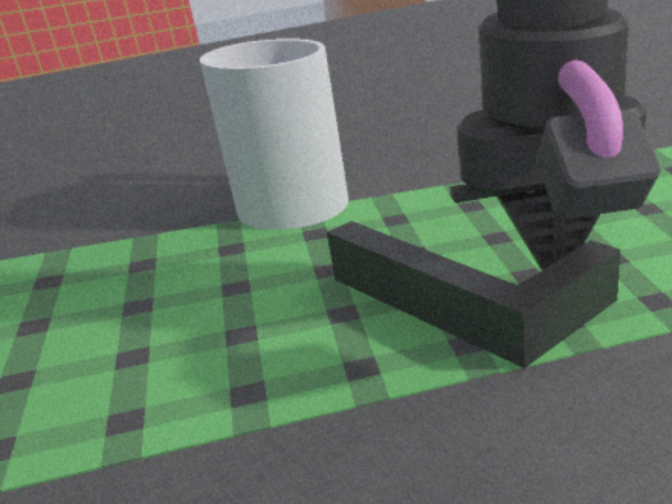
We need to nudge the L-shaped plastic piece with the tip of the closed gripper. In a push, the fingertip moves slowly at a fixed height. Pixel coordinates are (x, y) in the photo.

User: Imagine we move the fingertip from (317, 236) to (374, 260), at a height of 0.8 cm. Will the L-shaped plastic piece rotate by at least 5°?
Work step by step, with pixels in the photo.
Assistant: In the photo, it goes mostly right.
The center of mass is at (471, 289). Projected to the push's height, it's at (471, 301).
The push's line passes through the center of mass.
Pushing right, through the center of mass, slides it with almost no turn.
Answer: No
